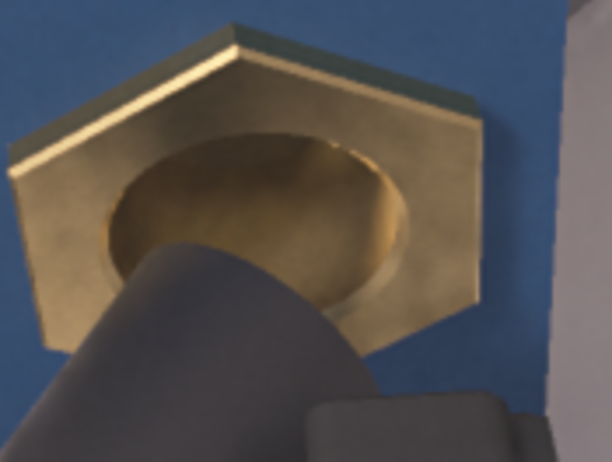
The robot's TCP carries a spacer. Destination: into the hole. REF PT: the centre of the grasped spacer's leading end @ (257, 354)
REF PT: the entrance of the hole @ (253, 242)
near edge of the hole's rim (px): (241, 141)
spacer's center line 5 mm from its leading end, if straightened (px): (267, 433)
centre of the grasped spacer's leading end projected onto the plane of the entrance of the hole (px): (241, 219)
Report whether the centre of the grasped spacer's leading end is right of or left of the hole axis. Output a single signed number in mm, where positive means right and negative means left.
-0.6
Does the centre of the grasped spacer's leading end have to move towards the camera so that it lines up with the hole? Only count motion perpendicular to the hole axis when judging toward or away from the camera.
no
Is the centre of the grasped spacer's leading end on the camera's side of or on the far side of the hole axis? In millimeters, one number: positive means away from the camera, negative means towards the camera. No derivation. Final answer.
-2.4
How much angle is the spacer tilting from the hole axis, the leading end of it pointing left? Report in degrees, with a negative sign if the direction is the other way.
-37
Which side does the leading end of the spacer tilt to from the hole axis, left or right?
right
